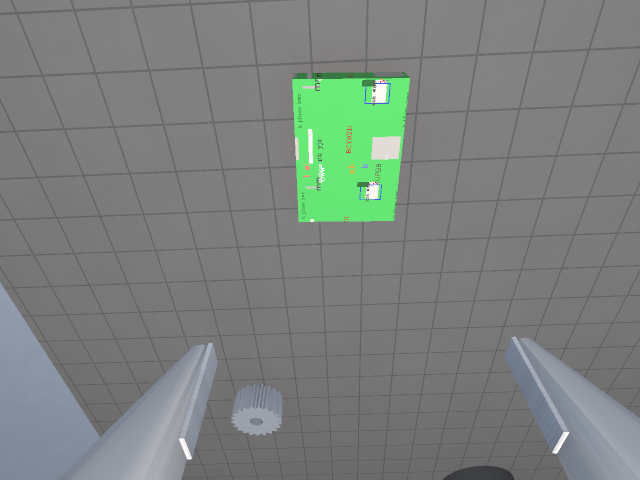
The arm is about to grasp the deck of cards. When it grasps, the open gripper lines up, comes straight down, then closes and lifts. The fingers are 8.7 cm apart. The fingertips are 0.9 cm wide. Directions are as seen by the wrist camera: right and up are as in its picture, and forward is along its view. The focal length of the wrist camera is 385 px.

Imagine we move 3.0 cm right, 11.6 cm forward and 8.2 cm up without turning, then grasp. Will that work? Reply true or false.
false
